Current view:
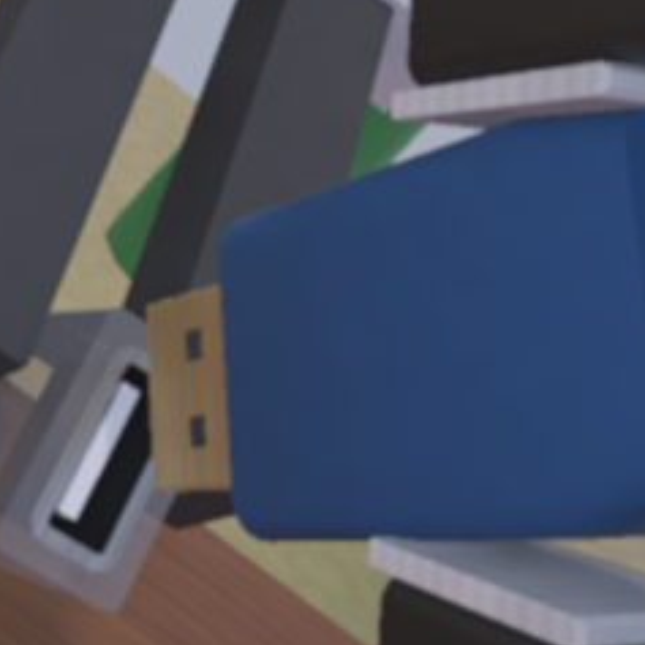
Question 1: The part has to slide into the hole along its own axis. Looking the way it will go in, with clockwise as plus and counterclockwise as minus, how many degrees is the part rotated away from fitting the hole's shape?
-28°
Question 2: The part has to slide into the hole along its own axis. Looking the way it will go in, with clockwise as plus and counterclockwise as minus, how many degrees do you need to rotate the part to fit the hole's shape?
+28°
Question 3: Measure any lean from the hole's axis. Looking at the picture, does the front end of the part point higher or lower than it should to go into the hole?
lower
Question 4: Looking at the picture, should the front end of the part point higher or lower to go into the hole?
higher
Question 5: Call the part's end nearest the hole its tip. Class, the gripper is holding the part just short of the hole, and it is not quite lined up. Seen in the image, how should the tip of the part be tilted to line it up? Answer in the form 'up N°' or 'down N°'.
up 8°
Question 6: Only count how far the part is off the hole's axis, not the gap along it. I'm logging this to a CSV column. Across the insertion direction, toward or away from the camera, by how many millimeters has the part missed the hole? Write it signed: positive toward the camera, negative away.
-2
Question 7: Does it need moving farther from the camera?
No.
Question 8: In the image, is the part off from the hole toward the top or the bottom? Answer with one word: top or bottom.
top
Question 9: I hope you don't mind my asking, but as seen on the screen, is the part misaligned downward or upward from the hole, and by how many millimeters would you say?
Upward, 4 mm
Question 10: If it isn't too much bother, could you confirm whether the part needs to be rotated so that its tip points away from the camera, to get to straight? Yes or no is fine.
Yes
